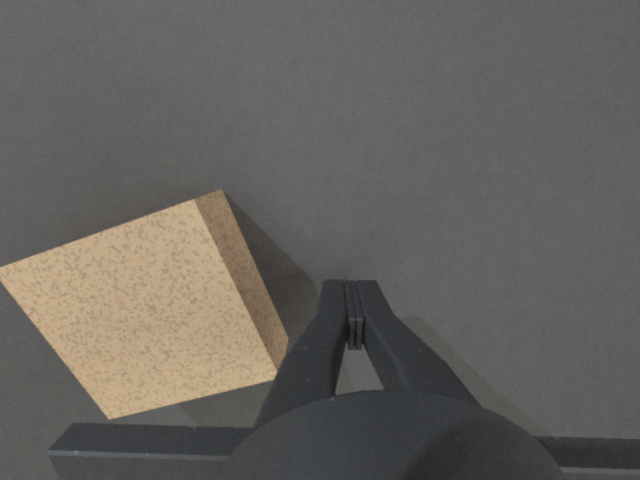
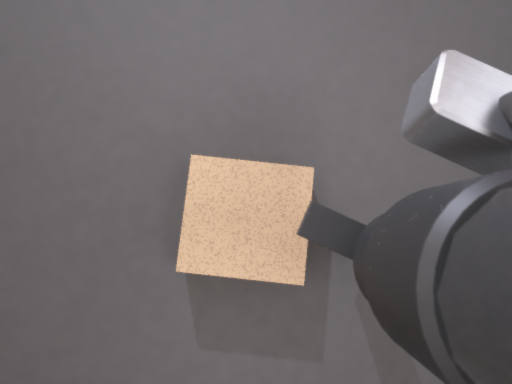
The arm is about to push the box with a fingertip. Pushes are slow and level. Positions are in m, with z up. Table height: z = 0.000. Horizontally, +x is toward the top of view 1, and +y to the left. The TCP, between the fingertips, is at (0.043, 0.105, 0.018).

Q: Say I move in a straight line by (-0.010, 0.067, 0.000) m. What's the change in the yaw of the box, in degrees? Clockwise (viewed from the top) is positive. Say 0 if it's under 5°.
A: 0

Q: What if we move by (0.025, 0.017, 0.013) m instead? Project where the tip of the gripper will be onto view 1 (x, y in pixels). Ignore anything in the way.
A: (309, 252)
